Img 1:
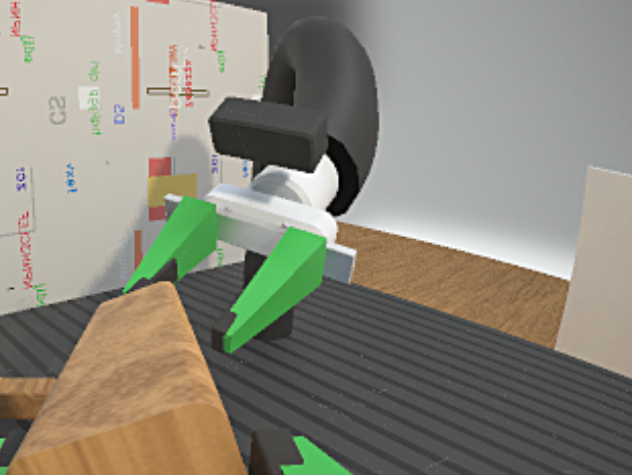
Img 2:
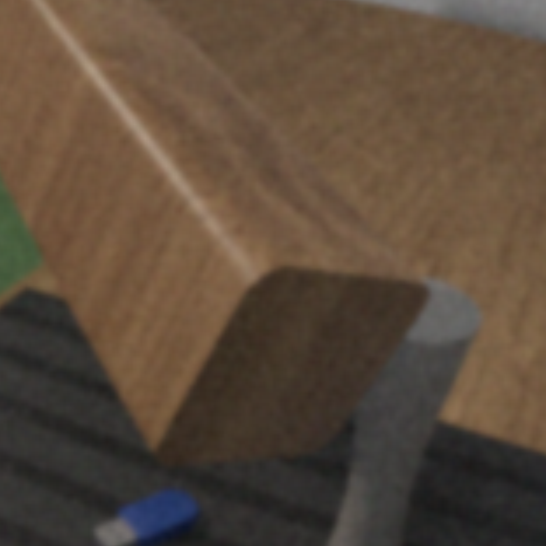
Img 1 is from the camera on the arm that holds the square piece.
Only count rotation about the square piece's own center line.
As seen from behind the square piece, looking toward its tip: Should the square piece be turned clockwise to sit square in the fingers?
yes
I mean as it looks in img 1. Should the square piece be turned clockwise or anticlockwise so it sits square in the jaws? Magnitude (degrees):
20 deg clockwise
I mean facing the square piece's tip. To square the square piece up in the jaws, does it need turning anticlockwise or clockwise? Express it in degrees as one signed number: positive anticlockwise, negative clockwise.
20
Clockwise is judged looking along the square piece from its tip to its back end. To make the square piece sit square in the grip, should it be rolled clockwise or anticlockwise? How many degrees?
20 deg anticlockwise
